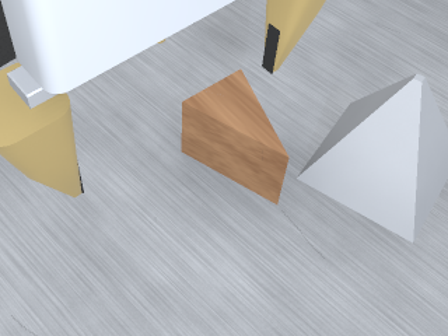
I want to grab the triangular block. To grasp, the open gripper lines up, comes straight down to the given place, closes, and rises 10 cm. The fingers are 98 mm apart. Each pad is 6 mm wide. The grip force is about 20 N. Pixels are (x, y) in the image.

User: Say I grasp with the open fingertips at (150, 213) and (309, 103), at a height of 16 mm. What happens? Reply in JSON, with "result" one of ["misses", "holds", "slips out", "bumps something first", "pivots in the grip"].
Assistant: {"result": "holds"}
